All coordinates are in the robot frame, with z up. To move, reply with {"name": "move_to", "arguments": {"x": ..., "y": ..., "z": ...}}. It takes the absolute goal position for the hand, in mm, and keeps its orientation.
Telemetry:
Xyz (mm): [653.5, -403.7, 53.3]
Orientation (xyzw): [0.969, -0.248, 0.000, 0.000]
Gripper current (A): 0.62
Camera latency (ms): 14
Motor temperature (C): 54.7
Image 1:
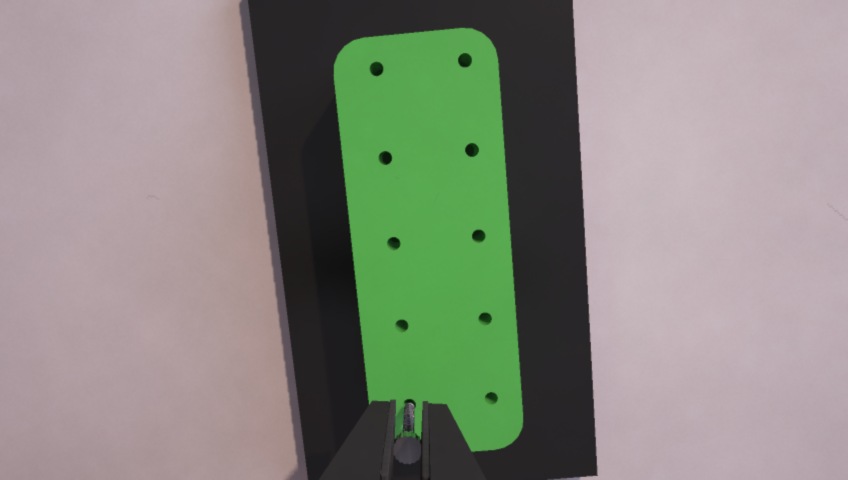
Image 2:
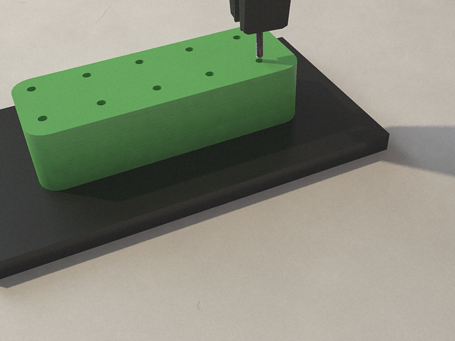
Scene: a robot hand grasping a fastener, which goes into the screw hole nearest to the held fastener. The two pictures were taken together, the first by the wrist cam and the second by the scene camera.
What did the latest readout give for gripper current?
0.62 A
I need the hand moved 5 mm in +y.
{"name": "move_to", "arguments": {"x": 653.5, "y": -398.7, "z": 53.3}}
